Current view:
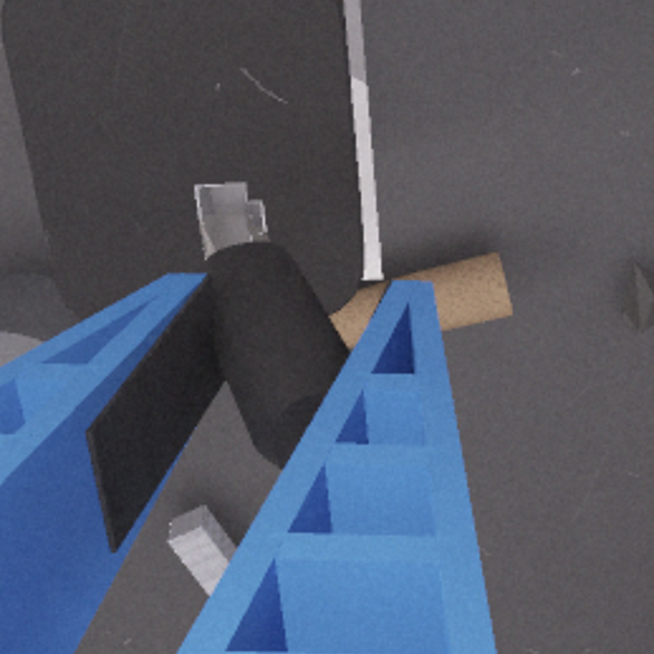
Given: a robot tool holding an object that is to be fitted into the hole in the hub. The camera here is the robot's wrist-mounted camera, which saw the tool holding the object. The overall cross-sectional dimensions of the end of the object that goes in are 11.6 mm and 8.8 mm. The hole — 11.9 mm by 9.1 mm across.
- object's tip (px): (226, 246)
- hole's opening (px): (225, 220)
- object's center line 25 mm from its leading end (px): (263, 320)
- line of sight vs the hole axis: 25 degrees

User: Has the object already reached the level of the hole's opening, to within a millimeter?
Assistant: no
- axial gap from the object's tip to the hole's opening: 10 mm
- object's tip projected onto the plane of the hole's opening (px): (230, 219)

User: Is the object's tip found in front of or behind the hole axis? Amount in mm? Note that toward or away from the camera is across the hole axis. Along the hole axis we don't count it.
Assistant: 0 mm

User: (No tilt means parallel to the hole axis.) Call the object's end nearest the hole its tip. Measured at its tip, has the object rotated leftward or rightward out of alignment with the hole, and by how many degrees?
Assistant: Leftward, 14°

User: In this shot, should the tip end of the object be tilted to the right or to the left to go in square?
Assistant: It should be tilted to the right.

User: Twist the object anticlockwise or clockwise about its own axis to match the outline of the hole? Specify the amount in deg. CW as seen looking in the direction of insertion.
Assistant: 0 degrees

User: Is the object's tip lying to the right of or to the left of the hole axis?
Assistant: right

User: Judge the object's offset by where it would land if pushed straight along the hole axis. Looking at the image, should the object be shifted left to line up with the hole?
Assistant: Yes
